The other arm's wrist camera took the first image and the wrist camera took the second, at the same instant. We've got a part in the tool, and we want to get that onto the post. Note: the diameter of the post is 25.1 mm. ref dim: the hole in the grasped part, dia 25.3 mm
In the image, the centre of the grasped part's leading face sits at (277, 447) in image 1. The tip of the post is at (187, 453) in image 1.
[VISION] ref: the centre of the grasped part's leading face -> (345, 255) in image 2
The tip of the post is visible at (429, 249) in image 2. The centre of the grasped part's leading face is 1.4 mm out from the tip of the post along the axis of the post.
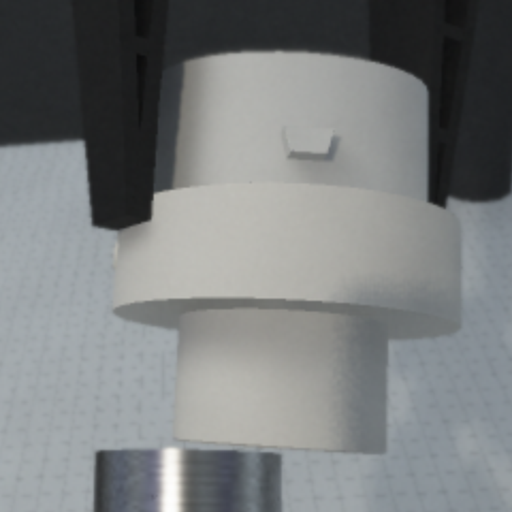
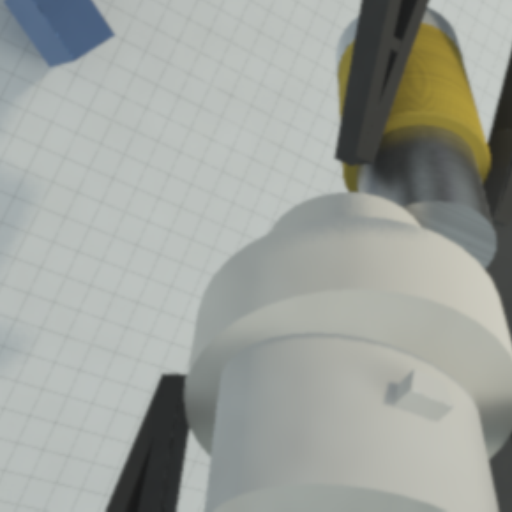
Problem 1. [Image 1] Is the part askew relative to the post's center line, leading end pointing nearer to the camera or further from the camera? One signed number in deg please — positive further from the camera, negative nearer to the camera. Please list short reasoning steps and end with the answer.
Leading end at (277, 447)
50 mm back along its center line: (289, 116)
If it were straight, that would be at (270, 123)
The difference has a component of 7.4 px nearer to the camera
At about 2.46 px/mm, that's 7.4 / 2.46 = 3.0 mm
Its rear end leans asin(3.0 / 50) = 3° that way, so its leading end points further from the camera
=> +3

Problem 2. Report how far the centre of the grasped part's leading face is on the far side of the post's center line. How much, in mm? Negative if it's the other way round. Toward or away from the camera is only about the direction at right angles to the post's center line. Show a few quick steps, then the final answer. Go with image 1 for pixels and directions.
Image 1: leading end at (277, 447), post at (187, 453)
Image 2: leading end at (345, 255), post at (429, 249)
Let g be the gap along the axis, d the offset away from image 1's camera, and s the offset to the right in image 1
s ≈ 12.6 mm
In image 1 it looks 1.0 mm out along the axis: 1.0 g - 0.04 d = 1.0
In image 2 it looks -15.4 mm across the axis (right is positive): -0.75 d - 0.66 s = -15.4
Solving: g = 1.4 mm, d = 9.4 mm
=> +9.4

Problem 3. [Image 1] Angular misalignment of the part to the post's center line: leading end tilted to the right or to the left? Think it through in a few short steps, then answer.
Leading end at (277, 447)
50 mm back along its center line: (289, 116)
If it were straight, that would be at (270, 123)
The difference has a component of 17.5 px to the right
At about 6.44 px/mm, that's 17.5 / 6.44 = 2.7 mm
Its rear end leans asin(2.7 / 50) = 3° that way, so its leading end points to the left
=> left

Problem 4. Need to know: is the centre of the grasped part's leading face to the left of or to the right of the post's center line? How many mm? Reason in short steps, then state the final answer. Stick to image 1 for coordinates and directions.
Leading end at (277, 447), post at (187, 453)
Gap along the axis ≈ 1.4 mm
Pushed straight on, it lands at (277, 456)
Its miss has a component of 90.4 px to the right
Scale that way ≈ 7.2 px/mm
Offset = 90.4 / 7.2 = 12.6 mm
=> right, 12.6 mm

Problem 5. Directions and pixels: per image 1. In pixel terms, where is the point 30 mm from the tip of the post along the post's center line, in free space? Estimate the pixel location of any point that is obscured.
(188, 238)

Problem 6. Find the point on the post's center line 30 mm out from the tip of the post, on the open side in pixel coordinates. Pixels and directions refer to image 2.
(453, 395)

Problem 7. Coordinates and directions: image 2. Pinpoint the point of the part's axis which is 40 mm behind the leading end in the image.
(354, 455)

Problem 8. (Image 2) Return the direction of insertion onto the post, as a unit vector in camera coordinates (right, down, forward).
[-0.01, -0.59, 0.81]

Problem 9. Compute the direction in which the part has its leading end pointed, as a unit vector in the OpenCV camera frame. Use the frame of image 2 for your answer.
[0.00, -0.52, 0.85]

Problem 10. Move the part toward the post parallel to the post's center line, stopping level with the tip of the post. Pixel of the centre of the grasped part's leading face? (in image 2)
(345, 249)

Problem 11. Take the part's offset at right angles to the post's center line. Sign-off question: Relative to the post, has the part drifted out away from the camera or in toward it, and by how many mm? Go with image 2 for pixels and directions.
In toward the camera, 2.0 mm

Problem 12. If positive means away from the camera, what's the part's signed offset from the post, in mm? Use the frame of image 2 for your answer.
-2.0 mm
